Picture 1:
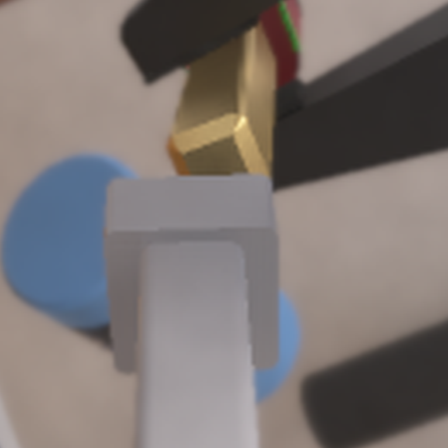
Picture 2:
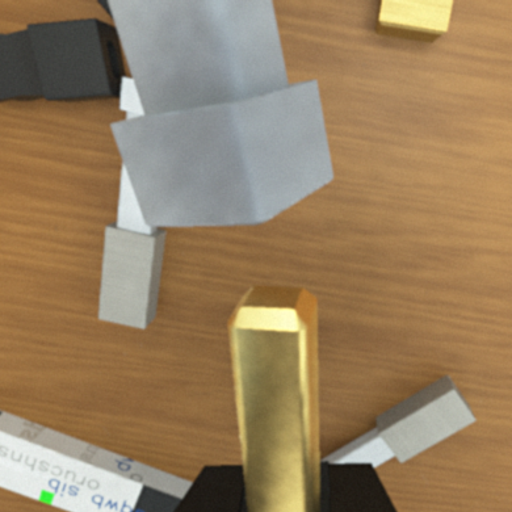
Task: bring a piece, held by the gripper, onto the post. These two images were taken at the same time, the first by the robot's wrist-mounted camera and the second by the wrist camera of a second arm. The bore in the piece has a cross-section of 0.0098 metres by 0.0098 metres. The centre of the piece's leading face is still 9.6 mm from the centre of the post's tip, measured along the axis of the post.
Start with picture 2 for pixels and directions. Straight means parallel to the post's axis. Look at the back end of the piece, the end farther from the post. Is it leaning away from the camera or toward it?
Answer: Away
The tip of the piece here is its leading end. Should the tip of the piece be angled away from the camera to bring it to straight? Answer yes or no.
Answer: yes
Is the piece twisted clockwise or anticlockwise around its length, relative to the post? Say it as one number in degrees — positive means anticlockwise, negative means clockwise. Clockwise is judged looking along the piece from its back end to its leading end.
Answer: -21
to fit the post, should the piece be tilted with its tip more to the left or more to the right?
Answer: left
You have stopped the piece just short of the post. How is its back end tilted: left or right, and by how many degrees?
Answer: Left, 10°
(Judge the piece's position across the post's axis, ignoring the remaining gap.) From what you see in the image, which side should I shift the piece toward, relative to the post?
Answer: The right
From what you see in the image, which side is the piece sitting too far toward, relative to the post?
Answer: The left
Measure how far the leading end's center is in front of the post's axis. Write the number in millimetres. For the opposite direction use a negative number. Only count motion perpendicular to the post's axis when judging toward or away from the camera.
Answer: -4.5
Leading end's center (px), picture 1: (192, 245)
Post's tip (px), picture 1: (217, 169)
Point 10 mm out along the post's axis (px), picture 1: (212, 201)
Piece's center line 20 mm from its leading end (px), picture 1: (195, 362)
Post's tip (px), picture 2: (273, 296)
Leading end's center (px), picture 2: (243, 202)
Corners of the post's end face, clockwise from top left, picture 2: (253, 284), (303, 287), (295, 310), (240, 307)
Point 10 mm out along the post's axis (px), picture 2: (268, 209)
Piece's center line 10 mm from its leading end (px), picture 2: (218, 105)
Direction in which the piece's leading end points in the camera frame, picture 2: [0.18, 0.87, 0.46]
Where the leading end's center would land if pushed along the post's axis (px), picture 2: (249, 282)
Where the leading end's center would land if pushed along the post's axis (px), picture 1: (198, 212)
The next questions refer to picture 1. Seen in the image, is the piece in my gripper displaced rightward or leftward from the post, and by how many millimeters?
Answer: Leftward, 1.2 mm
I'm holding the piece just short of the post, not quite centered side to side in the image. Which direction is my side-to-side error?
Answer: Leftward.
